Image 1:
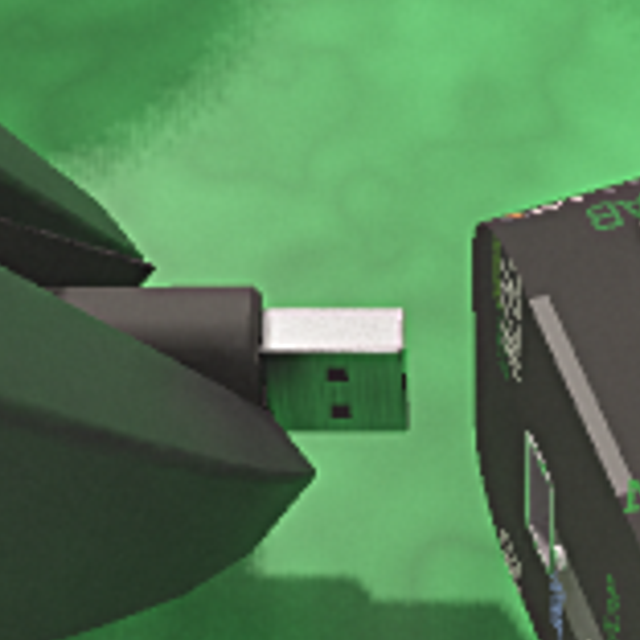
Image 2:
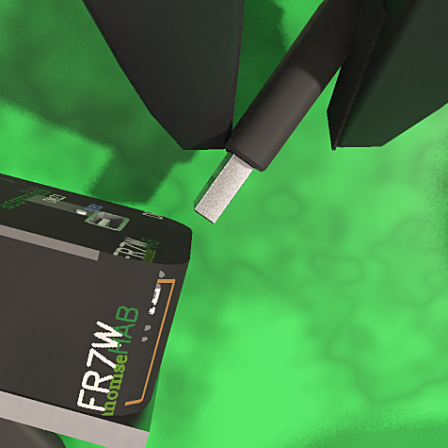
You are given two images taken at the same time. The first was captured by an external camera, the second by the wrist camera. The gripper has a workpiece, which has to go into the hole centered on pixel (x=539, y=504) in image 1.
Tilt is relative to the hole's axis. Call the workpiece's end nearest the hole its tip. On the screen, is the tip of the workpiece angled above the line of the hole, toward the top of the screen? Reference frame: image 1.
No
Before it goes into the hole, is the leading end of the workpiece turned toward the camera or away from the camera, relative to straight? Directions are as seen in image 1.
toward
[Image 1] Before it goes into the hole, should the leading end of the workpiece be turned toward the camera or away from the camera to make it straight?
away
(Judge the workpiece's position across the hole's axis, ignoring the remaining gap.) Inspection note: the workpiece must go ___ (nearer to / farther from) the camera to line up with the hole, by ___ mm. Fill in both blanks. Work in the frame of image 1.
Nearer to, 9.6 mm
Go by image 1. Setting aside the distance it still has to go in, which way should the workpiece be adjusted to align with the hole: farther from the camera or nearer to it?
Nearer
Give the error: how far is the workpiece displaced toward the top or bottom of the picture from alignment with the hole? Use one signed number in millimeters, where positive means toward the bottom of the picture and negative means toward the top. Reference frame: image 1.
-13.9 mm
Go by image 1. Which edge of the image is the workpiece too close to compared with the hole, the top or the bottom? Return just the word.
top
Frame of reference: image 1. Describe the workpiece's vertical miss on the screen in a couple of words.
Too far up
